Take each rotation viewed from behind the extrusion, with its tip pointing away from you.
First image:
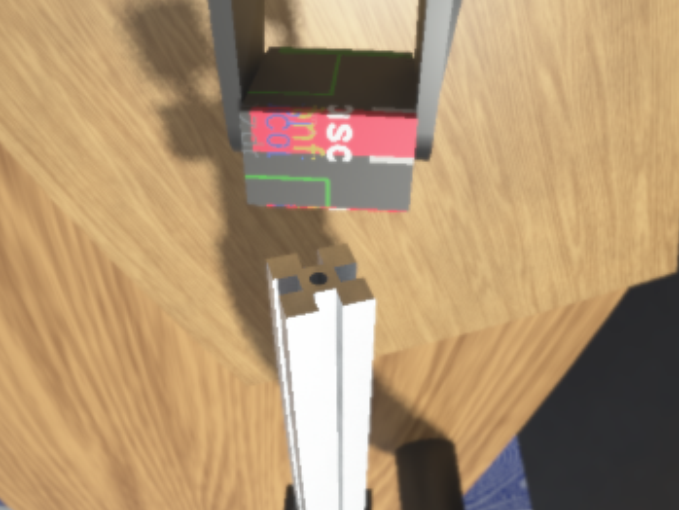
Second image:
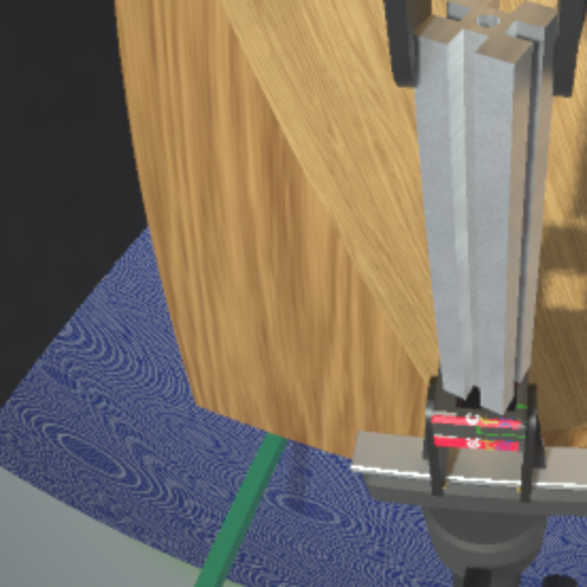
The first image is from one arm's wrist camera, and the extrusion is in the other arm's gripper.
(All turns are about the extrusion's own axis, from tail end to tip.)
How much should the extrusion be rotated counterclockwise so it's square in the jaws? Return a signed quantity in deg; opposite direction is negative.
22
